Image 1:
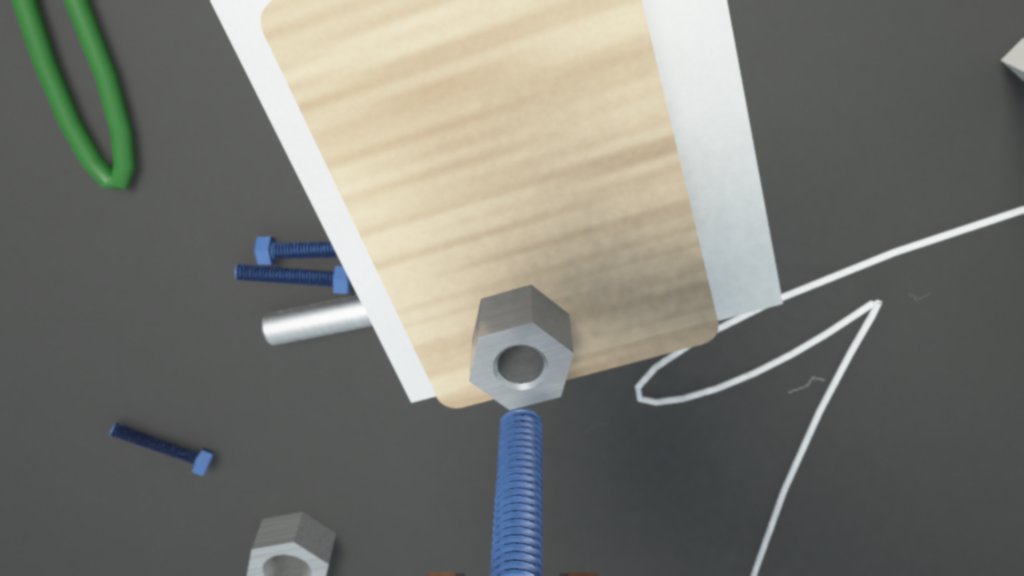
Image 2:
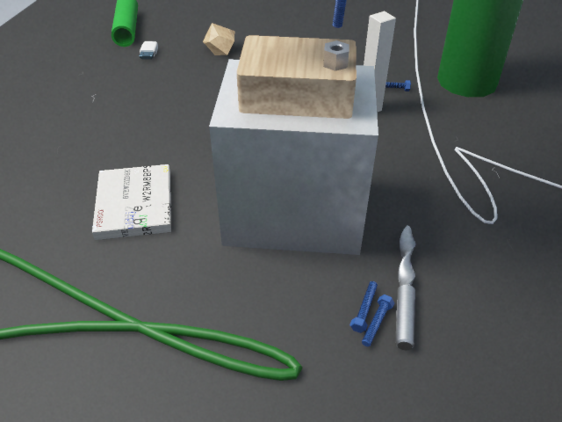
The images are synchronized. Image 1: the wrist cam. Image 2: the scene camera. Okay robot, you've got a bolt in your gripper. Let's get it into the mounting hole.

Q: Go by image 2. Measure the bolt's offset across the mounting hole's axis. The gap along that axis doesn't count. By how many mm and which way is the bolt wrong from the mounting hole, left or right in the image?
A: 0.7 mm left

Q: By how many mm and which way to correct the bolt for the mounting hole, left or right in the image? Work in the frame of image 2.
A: 0.7 mm right

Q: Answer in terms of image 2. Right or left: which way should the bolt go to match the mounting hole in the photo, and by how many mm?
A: Right, 0.7 mm

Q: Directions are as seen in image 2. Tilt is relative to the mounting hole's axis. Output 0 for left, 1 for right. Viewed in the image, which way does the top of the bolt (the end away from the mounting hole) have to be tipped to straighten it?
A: 0

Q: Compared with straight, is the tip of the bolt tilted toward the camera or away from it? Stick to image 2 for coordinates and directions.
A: The tip is tilted 3° away from the camera.
